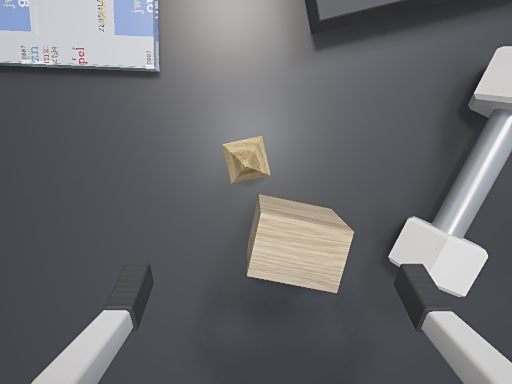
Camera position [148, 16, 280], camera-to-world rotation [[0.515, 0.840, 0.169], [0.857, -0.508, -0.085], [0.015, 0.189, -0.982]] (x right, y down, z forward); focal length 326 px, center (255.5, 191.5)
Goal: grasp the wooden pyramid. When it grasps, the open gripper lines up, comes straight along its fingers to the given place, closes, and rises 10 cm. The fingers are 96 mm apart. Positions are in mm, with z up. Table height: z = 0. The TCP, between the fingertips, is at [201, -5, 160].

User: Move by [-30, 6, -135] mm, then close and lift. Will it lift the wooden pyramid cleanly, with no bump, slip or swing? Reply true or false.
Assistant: true

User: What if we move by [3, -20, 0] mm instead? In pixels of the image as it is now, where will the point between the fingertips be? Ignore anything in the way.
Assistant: [235, 304]

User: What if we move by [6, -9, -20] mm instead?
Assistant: [261, 275]

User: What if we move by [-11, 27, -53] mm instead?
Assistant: [301, 190]

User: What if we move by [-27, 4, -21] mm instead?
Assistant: [248, 199]

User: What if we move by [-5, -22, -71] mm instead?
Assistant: [231, 234]

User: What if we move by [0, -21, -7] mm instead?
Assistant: [230, 291]

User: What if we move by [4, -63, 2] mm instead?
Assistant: [146, 359]

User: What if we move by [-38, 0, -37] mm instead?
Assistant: [230, 178]
